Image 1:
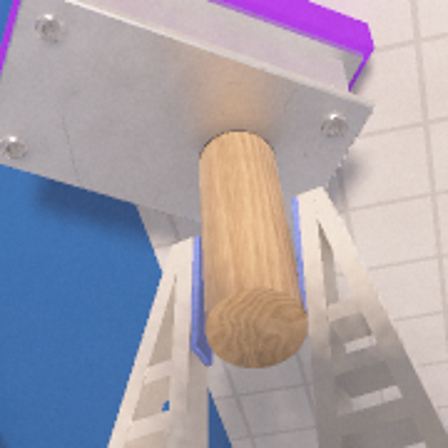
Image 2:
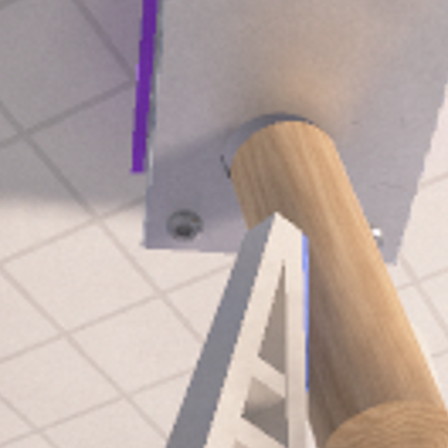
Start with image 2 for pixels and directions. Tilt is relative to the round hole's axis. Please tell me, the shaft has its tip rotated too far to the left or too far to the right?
Too far to the left.

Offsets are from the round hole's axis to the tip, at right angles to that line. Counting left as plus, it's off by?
-1 mm

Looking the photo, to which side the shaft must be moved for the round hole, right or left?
Left

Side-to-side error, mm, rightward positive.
1 mm
